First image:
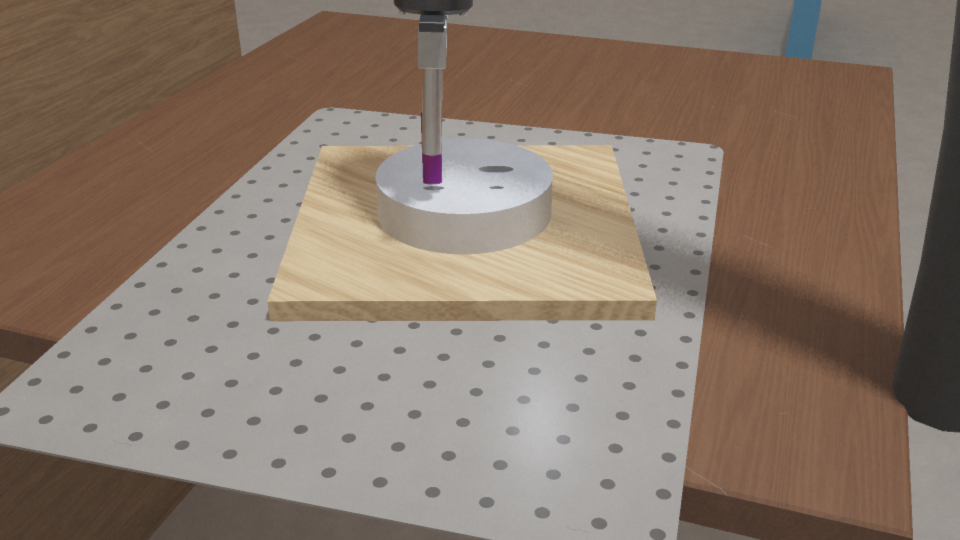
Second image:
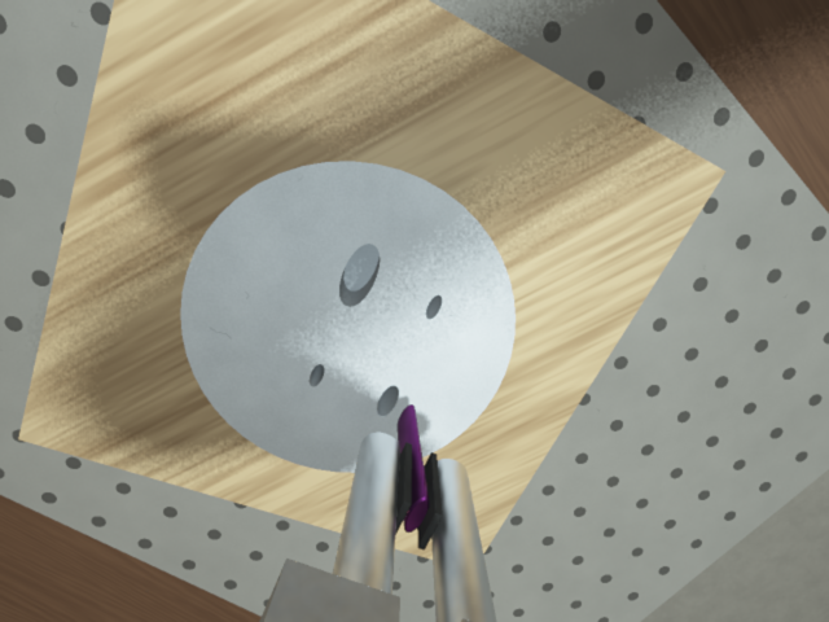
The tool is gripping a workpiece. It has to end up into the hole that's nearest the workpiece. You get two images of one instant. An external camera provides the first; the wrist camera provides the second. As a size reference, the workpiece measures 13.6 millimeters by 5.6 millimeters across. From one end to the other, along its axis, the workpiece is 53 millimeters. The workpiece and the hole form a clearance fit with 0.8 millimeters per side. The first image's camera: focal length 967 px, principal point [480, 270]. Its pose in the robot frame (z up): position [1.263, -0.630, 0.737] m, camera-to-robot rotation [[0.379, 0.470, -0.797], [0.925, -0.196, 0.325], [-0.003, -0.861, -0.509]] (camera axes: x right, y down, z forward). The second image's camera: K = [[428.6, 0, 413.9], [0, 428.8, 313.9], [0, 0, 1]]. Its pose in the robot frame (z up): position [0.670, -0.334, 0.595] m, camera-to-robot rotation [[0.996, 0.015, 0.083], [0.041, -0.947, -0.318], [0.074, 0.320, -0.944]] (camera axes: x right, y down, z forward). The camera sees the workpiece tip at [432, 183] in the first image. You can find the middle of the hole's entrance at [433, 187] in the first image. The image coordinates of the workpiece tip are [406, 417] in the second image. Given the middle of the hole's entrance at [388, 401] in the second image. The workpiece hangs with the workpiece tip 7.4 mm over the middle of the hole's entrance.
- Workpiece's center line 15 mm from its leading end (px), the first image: [432, 163]
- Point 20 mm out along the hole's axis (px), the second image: [388, 428]
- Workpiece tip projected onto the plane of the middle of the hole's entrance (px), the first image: [432, 192]

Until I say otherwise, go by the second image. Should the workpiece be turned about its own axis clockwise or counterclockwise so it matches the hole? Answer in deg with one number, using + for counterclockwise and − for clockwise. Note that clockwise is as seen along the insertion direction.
-1.2
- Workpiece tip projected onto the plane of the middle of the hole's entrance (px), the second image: [405, 407]

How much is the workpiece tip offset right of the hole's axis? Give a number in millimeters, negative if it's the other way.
+7.0

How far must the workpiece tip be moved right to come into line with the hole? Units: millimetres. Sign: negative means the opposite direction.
-7.0

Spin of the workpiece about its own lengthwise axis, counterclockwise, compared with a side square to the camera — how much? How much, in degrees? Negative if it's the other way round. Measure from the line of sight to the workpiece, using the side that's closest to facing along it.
-28.5
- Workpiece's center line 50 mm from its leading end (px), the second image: [416, 509]
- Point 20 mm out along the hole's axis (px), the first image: [432, 162]

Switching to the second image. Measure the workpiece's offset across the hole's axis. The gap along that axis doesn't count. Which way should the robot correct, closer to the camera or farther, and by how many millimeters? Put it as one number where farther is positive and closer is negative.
-3.6 mm

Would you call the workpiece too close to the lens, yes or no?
No

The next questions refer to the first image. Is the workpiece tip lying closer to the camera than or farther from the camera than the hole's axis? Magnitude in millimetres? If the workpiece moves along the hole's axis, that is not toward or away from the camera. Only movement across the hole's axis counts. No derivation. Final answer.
Closer, 7.8 mm

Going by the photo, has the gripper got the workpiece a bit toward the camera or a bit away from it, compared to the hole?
A bit toward the camera, 7.8 mm.
